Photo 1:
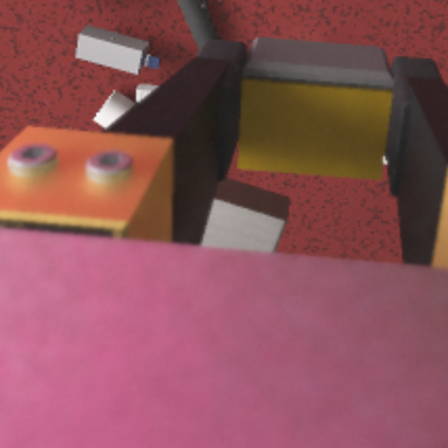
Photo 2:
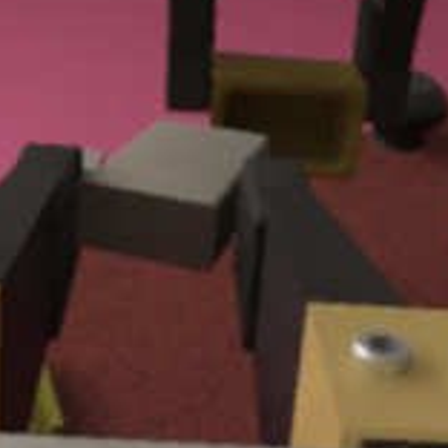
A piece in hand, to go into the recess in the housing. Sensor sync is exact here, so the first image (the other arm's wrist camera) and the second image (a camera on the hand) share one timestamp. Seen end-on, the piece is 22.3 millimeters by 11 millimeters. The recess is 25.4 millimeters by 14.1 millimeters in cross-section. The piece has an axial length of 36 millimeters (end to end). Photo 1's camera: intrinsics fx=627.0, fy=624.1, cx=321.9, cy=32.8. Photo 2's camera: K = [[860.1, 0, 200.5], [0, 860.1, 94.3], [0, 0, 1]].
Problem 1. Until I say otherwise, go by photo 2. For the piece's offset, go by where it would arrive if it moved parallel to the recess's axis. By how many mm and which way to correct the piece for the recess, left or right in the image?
14.8 mm right
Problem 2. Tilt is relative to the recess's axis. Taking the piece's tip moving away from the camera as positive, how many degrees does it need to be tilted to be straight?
-3°
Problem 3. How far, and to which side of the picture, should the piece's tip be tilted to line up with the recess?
15° to the left
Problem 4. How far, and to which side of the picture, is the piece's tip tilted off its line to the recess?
15° to the right
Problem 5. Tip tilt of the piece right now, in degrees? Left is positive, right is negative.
-15°
